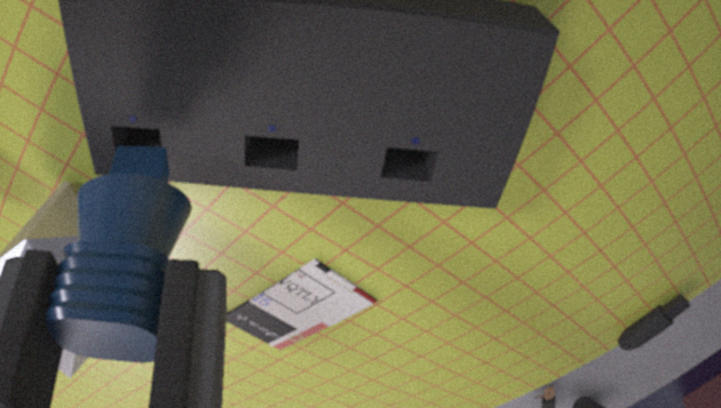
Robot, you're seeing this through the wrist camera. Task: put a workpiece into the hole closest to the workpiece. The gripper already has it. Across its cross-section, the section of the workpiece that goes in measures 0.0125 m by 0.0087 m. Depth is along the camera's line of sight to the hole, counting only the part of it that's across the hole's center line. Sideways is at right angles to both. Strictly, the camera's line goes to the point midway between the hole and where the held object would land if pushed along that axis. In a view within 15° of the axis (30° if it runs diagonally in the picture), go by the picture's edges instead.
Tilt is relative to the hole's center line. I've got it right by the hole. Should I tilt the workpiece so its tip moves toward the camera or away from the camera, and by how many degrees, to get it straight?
Tip away from the camera, 2°
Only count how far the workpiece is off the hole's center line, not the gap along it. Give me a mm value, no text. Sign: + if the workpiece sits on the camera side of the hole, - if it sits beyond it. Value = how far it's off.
3.4
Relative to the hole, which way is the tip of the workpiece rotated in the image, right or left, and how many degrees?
Left, 9 degrees
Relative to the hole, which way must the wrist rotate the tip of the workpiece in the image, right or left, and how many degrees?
Right, 9 degrees
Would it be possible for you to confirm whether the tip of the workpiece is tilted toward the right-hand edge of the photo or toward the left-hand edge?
It is tilted toward the left-hand edge.
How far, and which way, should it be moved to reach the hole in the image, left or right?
3.5 mm left
